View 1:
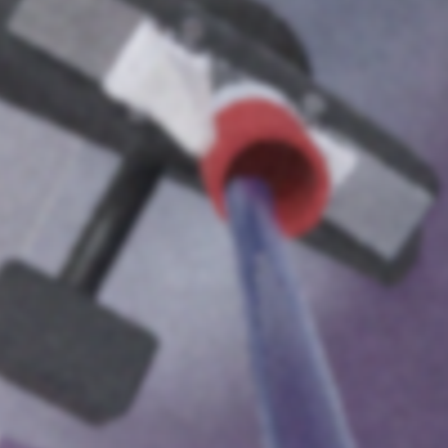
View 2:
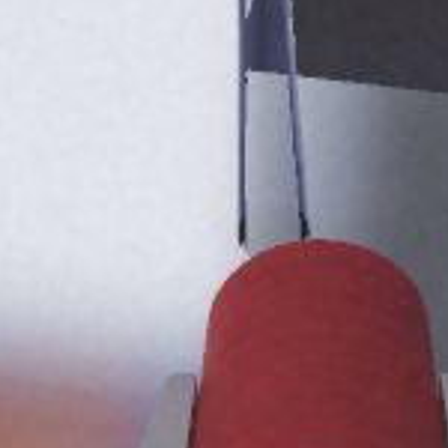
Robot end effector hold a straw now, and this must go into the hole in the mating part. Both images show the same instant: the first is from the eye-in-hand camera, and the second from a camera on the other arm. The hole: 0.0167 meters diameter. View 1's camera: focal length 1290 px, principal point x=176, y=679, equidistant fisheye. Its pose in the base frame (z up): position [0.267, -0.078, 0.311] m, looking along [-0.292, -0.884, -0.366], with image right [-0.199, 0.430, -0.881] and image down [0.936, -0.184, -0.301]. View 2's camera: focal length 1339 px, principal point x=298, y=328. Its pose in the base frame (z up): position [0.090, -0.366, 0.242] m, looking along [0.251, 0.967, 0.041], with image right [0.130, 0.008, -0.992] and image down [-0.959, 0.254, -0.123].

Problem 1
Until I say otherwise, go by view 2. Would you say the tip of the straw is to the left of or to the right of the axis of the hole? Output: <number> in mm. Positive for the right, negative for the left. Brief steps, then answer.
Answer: Tip at x=273, y=233, hole at x=318, y=333
Gap along the axis ≈ 14.1 mm
Pushed straight in, it lands at x=269, y=312
Its miss has a component of 48.9 px to the left
Scale that way ≈ 10.48 px/mm
Offset = 48.9 / 10.48 = 4.7 mm
So: -4.7
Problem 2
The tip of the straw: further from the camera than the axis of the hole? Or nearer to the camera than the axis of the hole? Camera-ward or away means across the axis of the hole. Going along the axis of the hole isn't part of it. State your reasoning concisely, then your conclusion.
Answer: View 2: tip at x=273, y=233, hole at x=318, y=333
View 1: tip at x=247, y=200, hole at x=270, y=184
Let g be the gap along the axis, d the offset away from view 2's camera, and s the offset to the right in view 2
s ≈ -4.7 mm
In view 2 it looks 10.3 mm out along the axis: 0.59 g - 0.81 d - 0.02 s = 10.3
In view 1 it looks -4.5 mm across the axis (right is positive): 0.83 d + 0.56 s = -4.5
Solving: g = 14.2 mm, d = -2.3 mm
So: nearer
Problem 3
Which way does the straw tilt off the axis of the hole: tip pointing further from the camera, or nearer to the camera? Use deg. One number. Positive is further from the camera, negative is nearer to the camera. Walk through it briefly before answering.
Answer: Tip at x=273, y=233
50 mm back along its center line: x=265, y=38
If it were straight, that would be at x=282, y=35
The difference has a component of 3.4 px further from the camera
At about 7.0 px/mm, that's 3.4 / 7.0 = 0.5 mm
Its tail end leans asin(0.5 / 50) = 1° that way, so its tip points nearer to the camera
So: -1
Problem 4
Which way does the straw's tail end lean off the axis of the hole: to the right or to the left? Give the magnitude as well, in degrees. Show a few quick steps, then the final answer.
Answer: Tip at x=273, y=233
50 mm back along its center line: x=265, y=38
If it were straight, that would be at x=282, y=35
The difference has a component of 17.5 px to the left
At about 7.48 px/mm, that's 17.5 / 7.48 = 2.3 mm
Its tail end leans asin(2.3 / 50) = 3° that way, so its tip points to the right
So: 3° left
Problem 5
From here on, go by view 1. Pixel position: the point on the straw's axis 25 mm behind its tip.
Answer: x=256, y=235
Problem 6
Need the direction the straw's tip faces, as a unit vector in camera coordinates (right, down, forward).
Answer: [0.00, -0.55, 0.84]
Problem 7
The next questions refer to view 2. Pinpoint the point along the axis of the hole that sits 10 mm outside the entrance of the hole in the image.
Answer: x=318, y=275
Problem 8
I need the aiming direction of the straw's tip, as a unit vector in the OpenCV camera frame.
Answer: [0.04, 0.58, -0.81]
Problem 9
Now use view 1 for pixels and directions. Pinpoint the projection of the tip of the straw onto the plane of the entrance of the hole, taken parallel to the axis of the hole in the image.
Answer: x=240, y=181
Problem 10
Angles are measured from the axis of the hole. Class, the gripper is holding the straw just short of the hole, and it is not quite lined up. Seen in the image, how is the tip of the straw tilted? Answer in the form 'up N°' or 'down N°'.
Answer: down 2°
